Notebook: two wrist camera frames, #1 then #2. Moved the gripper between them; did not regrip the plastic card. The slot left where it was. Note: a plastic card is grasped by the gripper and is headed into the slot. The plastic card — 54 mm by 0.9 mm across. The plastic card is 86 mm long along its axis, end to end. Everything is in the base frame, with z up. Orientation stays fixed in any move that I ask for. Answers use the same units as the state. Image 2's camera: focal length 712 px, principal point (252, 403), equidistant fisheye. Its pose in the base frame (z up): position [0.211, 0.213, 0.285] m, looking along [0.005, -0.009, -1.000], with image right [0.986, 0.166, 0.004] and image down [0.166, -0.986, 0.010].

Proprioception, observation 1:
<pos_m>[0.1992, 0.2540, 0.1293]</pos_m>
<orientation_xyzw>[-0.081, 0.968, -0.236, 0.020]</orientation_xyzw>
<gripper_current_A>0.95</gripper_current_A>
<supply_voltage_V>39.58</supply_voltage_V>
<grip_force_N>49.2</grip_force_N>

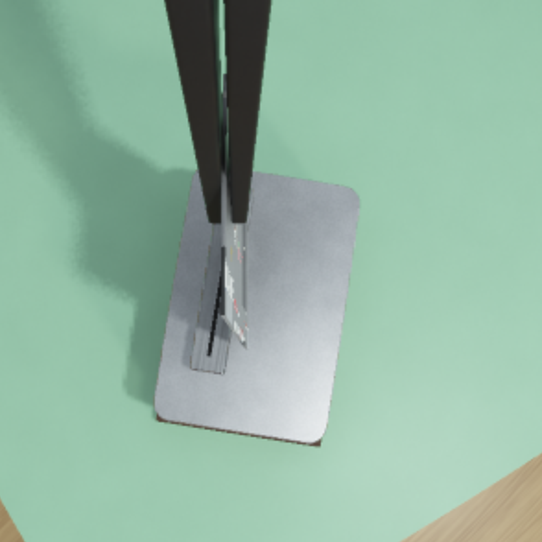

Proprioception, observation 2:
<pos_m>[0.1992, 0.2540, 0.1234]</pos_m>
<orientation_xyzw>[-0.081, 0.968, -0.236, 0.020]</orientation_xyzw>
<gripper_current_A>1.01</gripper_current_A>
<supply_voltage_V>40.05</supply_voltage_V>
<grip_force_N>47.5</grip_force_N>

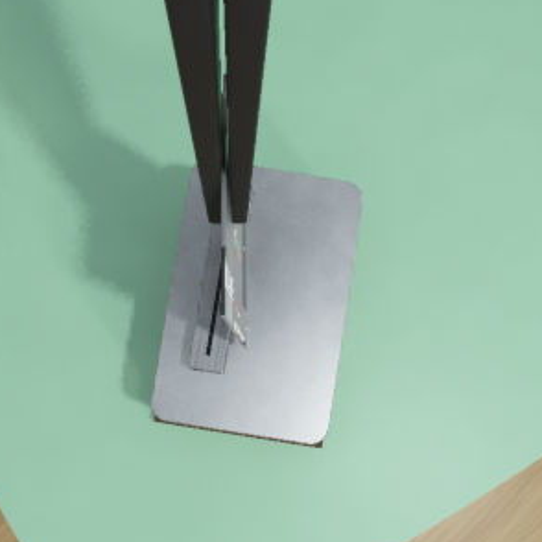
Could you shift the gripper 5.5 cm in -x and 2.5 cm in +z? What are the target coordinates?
[0.1442, 0.2540, 0.1484]

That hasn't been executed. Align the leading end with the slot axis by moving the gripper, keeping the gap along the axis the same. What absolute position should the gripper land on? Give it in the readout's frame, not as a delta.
[0.1912, 0.2508, 0.1234]
